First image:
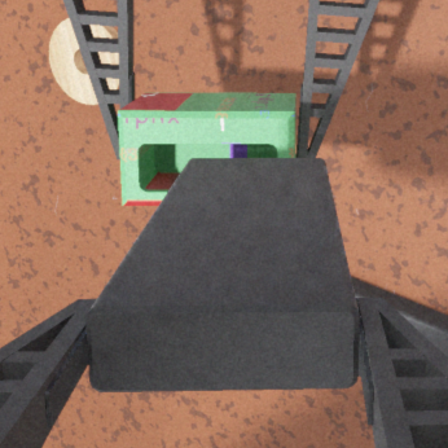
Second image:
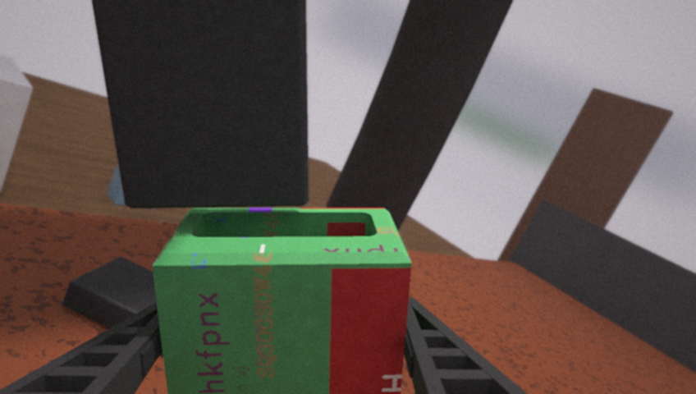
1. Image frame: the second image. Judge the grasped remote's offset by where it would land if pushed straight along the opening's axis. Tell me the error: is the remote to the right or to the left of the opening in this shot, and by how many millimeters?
To the left, 14.9 millimeters
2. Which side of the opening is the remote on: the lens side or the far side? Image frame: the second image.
the far side
